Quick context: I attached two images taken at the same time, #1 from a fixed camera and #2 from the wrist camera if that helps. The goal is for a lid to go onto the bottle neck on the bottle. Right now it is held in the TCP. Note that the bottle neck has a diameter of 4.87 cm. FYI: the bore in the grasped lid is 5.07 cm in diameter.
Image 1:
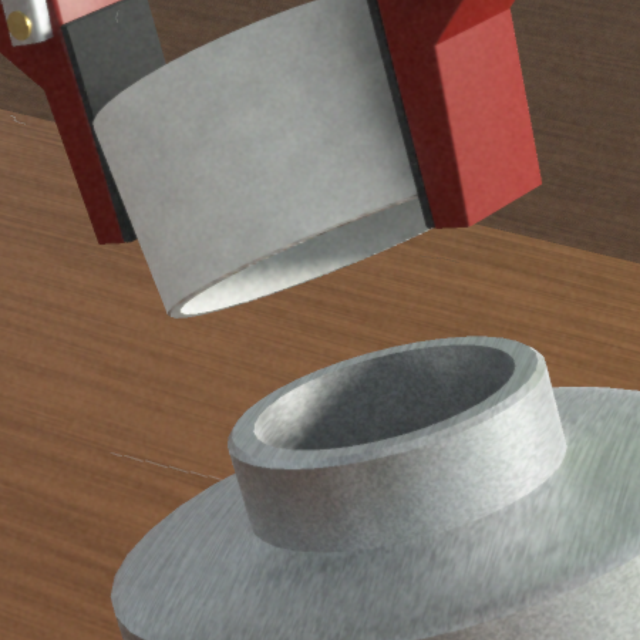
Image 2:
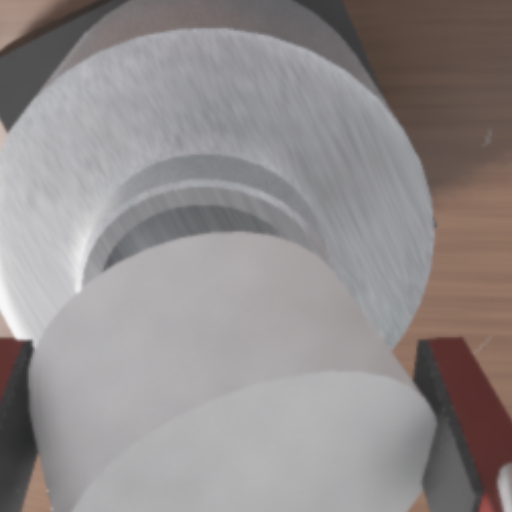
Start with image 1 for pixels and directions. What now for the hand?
Swing the lid's back end 7° right and 20° to the near side, pivoting on its leading end. Shift the lid 1 mm to the far side. Then slide it straight on.
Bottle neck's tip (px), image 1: (383,395)
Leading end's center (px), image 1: (343,247)
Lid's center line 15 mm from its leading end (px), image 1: (304,152)
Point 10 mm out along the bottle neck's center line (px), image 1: (366,333)
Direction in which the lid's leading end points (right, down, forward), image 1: [0.37, 0.92, -0.10]
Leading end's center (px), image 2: (195,371)
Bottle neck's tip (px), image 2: (204,302)
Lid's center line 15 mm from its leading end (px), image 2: (225,438)
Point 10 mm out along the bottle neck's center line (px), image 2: (203,331)
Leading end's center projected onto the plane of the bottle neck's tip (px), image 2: (199,297)
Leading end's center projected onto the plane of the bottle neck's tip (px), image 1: (384,398)
